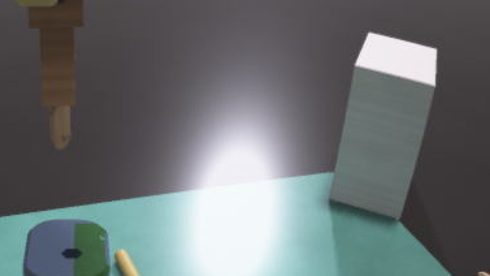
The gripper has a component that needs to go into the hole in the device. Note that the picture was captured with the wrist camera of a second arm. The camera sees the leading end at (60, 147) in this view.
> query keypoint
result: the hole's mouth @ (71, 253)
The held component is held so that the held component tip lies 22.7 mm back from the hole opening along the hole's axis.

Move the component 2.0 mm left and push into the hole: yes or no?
No. That move goes the wrong way. Move the component 2.0 mm right. Then guide it straight in.
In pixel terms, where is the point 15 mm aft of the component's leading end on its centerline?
(58, 68)
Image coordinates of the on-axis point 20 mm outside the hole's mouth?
(71, 160)
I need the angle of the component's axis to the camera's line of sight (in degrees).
69°
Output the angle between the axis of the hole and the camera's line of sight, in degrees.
60°
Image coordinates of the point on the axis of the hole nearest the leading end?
(71, 146)
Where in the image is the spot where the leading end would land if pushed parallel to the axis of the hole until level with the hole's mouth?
(61, 254)
